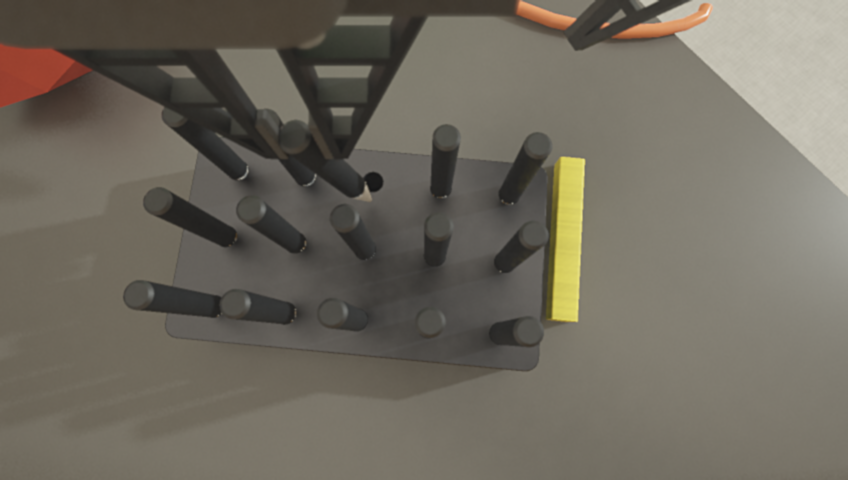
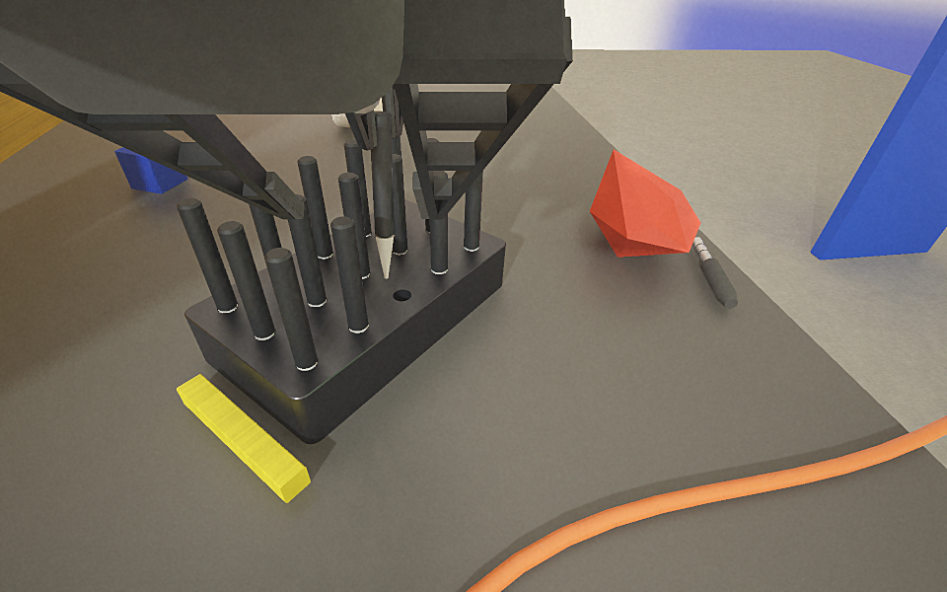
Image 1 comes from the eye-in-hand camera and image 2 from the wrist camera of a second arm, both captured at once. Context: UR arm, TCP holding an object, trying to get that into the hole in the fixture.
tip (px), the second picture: [386, 277]
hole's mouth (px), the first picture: [372, 182]
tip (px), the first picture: [369, 199]
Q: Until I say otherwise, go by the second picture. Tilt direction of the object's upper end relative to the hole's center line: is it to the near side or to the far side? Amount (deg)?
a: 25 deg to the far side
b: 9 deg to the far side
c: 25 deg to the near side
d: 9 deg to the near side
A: b
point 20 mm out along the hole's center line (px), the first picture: [367, 165]
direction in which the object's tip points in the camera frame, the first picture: [0.15, 0.13, 0.98]
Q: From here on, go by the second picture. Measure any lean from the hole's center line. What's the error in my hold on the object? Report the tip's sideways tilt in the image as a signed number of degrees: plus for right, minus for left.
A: -3°
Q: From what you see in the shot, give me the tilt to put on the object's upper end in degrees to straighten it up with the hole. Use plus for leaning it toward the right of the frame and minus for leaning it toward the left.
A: -3°
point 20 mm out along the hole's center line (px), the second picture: [399, 261]
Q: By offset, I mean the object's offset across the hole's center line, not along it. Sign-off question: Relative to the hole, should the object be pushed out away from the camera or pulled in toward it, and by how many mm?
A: In toward the camera, 6.5 mm
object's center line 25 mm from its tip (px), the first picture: [351, 184]
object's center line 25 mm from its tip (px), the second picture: [384, 229]
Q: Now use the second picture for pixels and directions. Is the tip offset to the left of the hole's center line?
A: yes
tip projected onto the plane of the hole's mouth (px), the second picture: [387, 288]
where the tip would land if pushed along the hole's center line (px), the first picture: [371, 204]
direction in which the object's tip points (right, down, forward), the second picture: [-0.06, 0.87, 0.50]
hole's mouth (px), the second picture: [402, 295]
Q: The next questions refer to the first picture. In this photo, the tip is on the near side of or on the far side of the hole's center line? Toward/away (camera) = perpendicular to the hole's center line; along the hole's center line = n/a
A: near side
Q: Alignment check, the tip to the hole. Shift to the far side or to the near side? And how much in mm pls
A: 8.7 mm to the far side
